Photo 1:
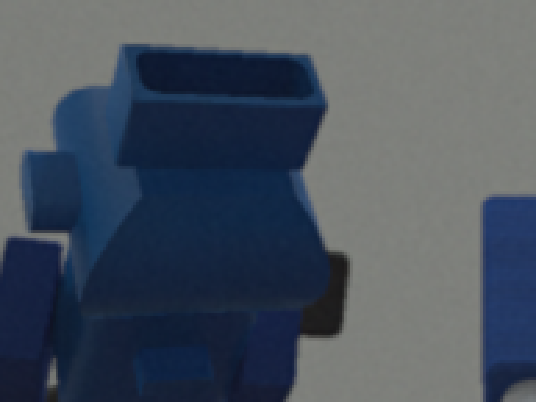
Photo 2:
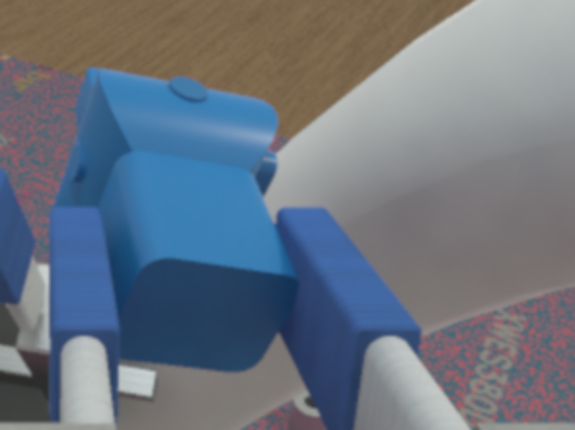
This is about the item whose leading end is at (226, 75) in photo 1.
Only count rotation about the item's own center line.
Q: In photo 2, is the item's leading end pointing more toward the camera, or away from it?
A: away
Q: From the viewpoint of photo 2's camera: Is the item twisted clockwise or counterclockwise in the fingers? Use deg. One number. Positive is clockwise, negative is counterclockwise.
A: 15
